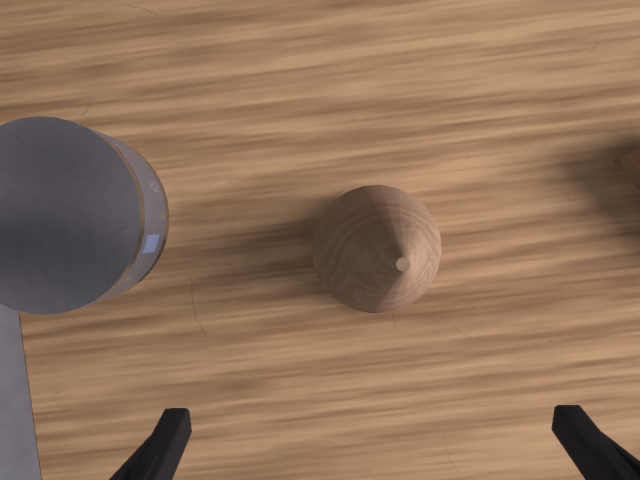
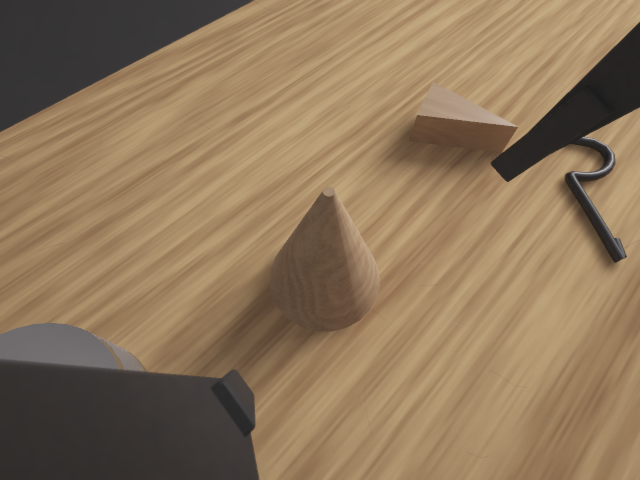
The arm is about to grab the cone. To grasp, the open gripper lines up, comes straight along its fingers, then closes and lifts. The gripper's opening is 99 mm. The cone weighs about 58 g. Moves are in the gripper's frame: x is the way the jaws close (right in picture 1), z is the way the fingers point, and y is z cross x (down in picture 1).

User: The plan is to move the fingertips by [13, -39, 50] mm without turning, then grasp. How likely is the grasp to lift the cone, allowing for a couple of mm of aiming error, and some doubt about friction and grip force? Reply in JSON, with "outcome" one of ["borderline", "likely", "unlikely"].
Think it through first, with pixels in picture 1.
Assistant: Open fingertips: [255, 232] and [535, 228]
Their height above the table: 65 mm
Way in: clear.
The fingers overlap it by 15 mm from their tips.
They meet a corner or a slope.
That's too steep for friction to hold.
Answer: {"outcome": "unlikely"}
